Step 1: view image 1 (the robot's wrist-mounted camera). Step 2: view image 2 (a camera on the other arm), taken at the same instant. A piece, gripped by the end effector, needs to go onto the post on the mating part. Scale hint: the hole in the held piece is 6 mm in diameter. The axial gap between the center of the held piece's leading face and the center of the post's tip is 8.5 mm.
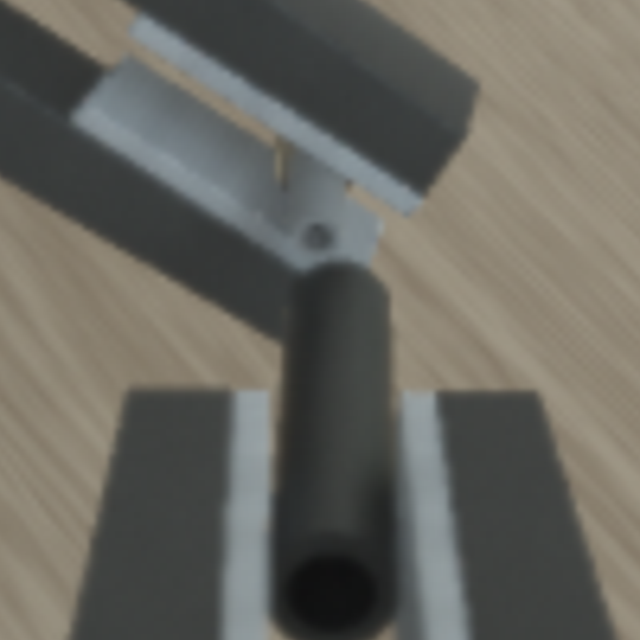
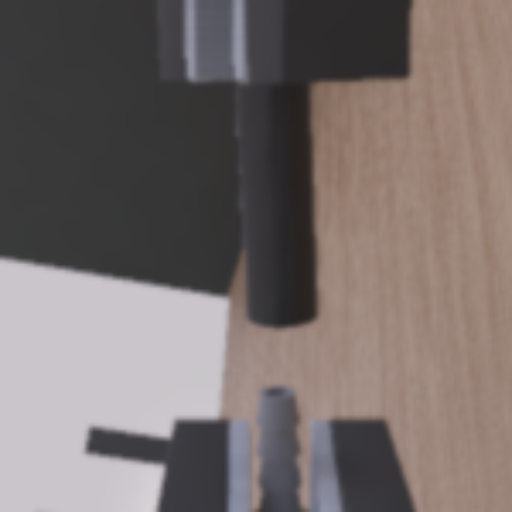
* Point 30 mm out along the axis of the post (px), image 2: (270, 149)
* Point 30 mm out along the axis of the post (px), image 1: (315, 410)
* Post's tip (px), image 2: (277, 391)
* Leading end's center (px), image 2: (282, 317)
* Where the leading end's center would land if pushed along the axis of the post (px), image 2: (284, 383)
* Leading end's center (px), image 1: (339, 306)
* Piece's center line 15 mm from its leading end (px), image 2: (278, 199)
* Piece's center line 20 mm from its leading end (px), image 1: (335, 421)

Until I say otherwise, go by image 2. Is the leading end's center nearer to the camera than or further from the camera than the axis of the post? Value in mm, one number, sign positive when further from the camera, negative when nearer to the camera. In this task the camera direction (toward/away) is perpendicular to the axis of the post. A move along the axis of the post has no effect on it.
2.9

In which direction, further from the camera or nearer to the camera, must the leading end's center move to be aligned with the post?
Nearer
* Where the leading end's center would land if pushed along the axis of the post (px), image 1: (338, 262)
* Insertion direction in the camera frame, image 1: [-0.01, -0.29, 0.96]
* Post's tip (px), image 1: (316, 238)

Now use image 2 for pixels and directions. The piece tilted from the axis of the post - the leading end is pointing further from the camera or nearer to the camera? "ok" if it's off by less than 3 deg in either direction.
ok

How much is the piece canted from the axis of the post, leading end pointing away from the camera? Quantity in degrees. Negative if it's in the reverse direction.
2
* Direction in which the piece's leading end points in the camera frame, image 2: [0.05, 0.98, 0.18]

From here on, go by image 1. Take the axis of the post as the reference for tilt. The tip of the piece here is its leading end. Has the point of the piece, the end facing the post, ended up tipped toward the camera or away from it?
Away from it

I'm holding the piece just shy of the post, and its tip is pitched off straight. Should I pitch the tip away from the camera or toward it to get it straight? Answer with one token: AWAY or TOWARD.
TOWARD
